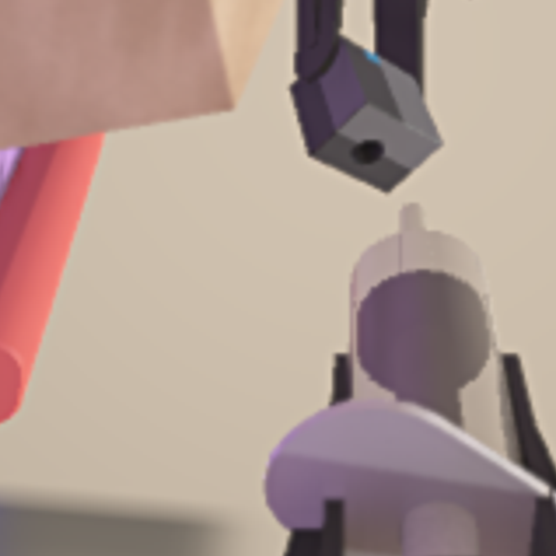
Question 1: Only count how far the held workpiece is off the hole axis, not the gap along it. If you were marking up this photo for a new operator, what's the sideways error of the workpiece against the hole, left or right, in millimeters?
Right, 4.3 mm

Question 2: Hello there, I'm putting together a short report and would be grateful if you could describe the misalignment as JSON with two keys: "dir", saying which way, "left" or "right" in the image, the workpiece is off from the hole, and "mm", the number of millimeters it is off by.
{"dir": "right", "mm": 4.3}

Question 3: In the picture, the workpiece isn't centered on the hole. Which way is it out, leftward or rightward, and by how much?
Rightward, 4.3 mm

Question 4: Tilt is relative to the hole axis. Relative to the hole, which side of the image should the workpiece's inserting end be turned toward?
Left

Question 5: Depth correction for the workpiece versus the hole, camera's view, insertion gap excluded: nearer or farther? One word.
nearer

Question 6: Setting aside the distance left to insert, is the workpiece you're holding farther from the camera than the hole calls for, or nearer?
Farther

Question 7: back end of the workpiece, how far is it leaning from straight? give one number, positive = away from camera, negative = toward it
-18°

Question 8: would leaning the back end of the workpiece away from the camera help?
yes
